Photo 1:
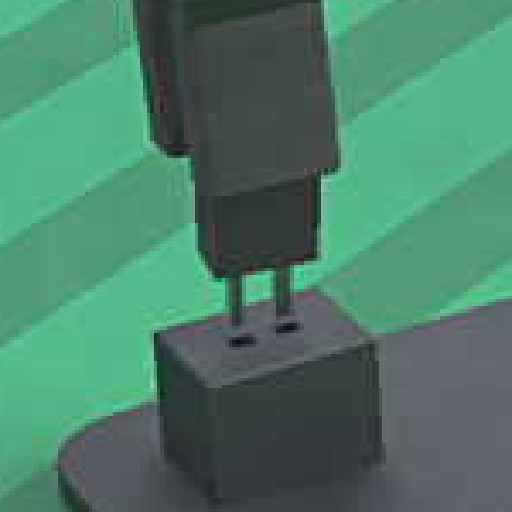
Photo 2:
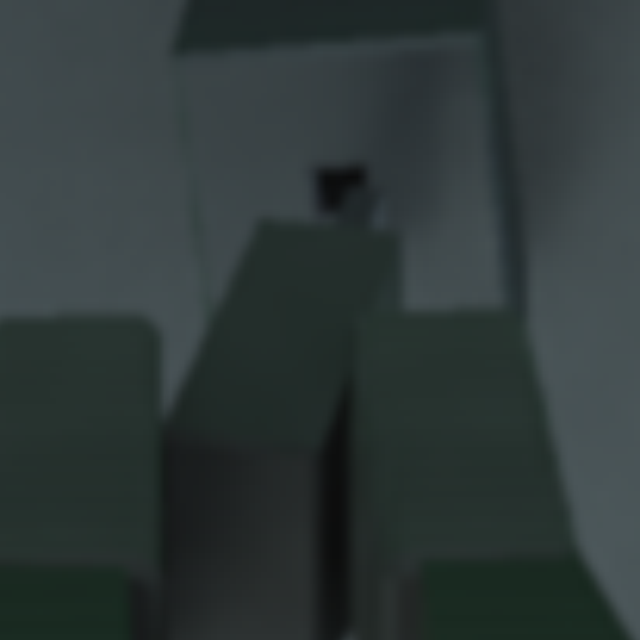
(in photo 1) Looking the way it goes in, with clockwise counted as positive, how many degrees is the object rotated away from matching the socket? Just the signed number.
+6.6
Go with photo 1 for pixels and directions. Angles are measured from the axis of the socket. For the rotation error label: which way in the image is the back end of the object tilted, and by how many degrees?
Right, 3.3°
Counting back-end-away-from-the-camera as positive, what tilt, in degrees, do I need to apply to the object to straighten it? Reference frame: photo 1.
7.1 degrees
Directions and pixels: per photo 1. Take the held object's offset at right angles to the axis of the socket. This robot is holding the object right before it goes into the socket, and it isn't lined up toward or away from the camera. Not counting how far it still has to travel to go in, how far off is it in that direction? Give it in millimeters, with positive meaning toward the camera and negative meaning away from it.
-0.8 mm
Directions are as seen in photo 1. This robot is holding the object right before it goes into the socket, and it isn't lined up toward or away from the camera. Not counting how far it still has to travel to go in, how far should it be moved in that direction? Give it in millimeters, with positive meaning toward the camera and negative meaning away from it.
+0.8 mm
